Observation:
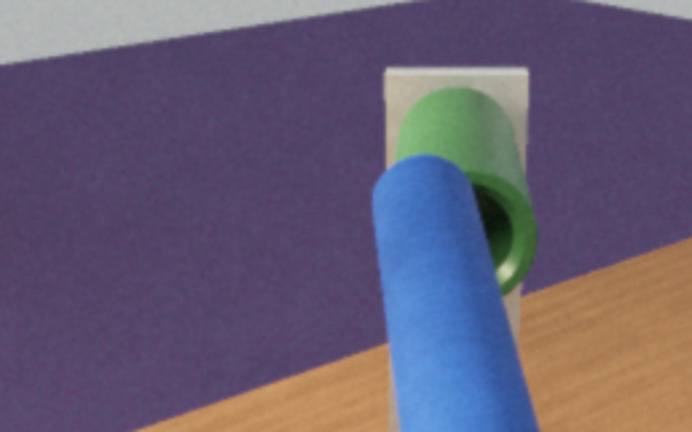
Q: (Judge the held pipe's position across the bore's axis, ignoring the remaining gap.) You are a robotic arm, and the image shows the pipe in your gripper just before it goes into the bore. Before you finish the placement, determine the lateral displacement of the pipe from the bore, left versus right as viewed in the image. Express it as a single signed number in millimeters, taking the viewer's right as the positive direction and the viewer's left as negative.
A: -7 mm
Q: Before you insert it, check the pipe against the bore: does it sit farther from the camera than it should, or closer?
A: Closer
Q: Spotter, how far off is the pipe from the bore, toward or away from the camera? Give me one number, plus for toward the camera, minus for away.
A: +10 mm
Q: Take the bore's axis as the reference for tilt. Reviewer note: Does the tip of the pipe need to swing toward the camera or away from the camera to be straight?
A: The tip needs to swing 6.5° away from the camera.
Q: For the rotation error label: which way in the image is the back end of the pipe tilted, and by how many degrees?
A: Right, 4.2°
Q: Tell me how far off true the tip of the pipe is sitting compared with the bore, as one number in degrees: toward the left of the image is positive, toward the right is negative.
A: 4.2°
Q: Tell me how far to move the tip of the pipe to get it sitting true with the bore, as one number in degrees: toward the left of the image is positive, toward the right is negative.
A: -4.2°
